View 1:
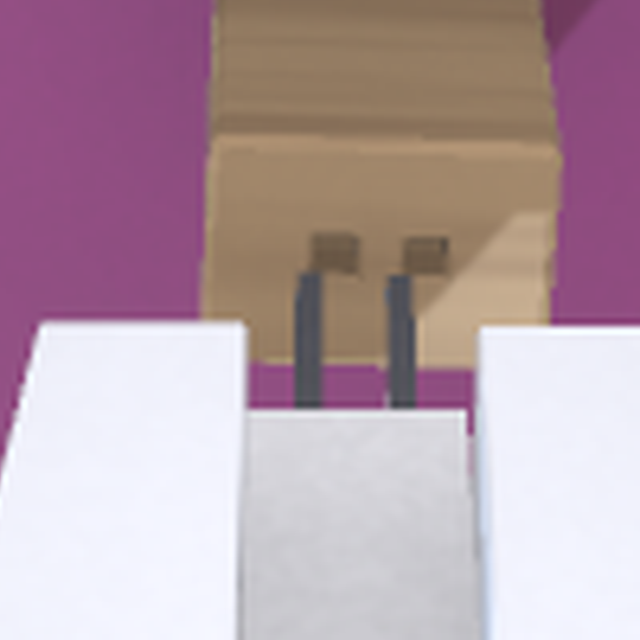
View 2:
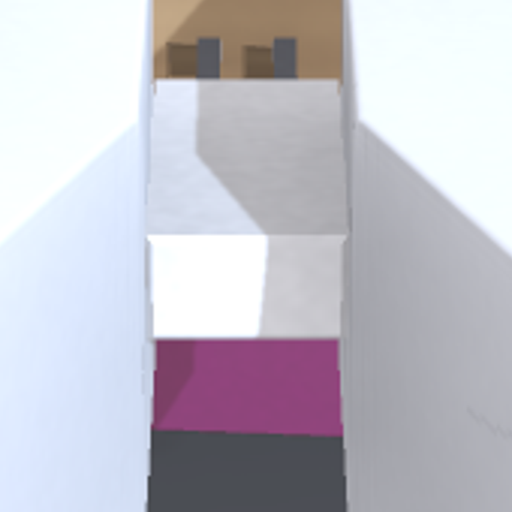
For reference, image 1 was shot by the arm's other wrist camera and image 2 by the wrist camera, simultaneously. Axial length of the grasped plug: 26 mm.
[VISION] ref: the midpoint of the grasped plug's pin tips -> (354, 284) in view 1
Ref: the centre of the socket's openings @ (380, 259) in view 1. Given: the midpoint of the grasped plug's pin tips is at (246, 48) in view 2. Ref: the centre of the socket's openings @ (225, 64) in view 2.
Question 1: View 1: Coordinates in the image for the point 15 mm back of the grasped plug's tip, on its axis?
(357, 577)
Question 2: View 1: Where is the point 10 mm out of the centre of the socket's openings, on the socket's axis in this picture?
(388, 421)
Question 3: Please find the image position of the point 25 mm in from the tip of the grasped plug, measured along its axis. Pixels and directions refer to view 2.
(246, 284)
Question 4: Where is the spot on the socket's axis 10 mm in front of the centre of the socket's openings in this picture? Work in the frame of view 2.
(221, 171)
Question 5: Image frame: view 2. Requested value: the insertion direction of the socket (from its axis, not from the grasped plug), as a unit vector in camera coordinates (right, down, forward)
[0.01, -0.37, 0.93]
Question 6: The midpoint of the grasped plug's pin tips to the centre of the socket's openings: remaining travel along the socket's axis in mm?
0 mm
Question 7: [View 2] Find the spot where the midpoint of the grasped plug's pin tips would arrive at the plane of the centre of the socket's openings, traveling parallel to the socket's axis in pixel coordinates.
(247, 46)
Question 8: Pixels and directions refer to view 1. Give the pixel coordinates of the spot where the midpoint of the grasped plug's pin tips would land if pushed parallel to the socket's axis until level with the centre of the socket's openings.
(354, 280)
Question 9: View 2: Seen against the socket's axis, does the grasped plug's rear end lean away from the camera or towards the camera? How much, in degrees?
Towards, 6 degrees
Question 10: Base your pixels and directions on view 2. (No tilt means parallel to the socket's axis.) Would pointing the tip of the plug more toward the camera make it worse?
No
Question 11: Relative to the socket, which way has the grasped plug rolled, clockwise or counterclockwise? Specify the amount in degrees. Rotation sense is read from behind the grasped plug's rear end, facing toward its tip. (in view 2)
Counterclockwise, 2 degrees
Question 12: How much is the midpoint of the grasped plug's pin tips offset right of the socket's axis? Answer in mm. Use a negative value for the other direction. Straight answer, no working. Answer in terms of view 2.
1
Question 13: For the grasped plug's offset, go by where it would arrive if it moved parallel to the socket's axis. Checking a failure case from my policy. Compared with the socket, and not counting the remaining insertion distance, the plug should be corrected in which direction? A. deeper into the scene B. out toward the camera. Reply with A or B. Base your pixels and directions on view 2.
A
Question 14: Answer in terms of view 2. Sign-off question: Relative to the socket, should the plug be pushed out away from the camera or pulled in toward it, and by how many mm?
Out away from the camera, 1 mm
